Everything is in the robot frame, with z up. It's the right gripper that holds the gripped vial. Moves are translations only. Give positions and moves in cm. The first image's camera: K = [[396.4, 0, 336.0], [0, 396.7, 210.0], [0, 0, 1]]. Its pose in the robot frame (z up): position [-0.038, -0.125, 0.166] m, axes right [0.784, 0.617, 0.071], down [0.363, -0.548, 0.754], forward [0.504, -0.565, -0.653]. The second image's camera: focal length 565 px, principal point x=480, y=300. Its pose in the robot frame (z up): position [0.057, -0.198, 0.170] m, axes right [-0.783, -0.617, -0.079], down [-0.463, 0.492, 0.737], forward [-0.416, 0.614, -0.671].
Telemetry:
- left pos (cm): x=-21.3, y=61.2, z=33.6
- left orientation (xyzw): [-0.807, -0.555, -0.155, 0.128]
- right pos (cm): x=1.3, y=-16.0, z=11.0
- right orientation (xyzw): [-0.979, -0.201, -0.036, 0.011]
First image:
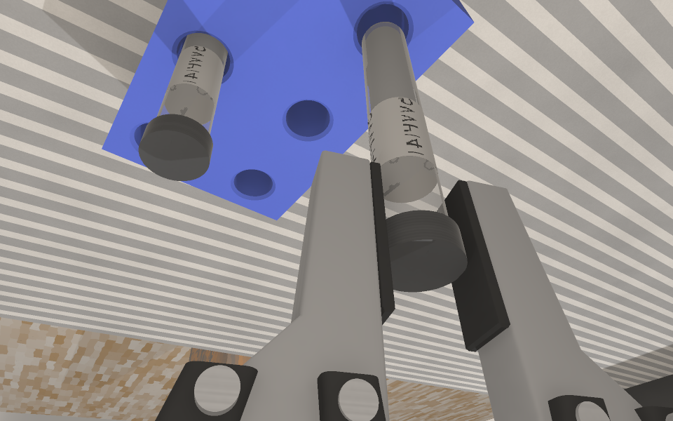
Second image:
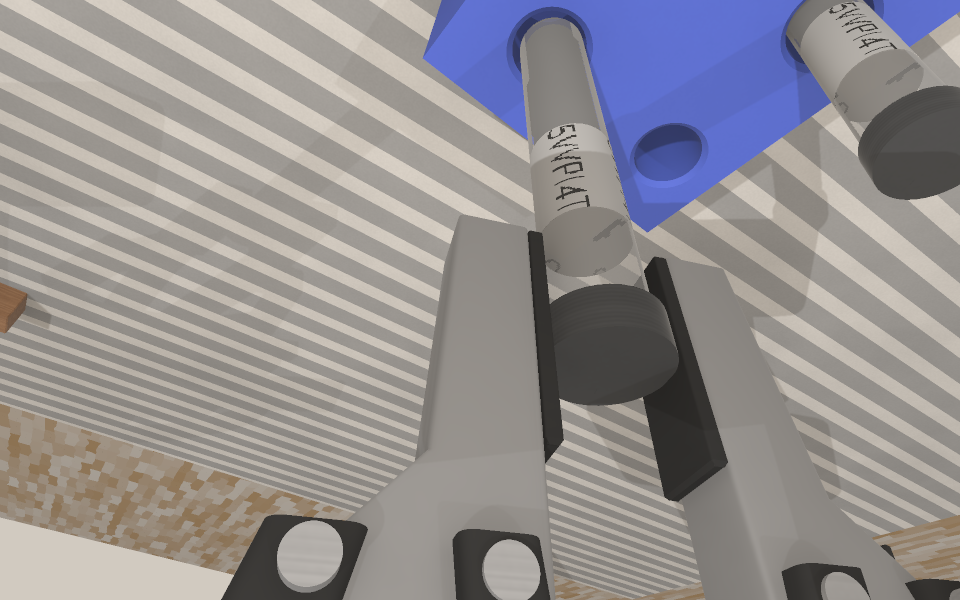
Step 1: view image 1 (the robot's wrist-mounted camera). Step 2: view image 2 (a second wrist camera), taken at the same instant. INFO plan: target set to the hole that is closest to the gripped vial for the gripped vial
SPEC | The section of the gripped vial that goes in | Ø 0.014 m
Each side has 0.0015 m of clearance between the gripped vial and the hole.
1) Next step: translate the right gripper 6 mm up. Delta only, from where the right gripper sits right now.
x=0.0, y=0.0, z=0.6
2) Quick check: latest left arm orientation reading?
[-0.807, -0.555, -0.155, 0.128]
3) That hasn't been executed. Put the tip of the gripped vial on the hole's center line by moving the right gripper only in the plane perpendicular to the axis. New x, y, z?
x=1.2, y=-15.8, z=11.0
